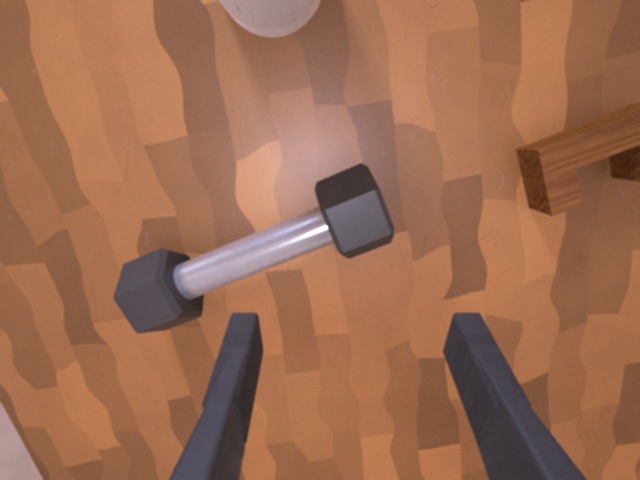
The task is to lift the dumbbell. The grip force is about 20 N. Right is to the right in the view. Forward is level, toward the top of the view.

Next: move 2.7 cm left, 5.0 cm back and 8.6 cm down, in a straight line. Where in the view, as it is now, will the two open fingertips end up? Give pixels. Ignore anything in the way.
(246, 325) and (345, 325)

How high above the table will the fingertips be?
3.6 cm

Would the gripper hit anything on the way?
No
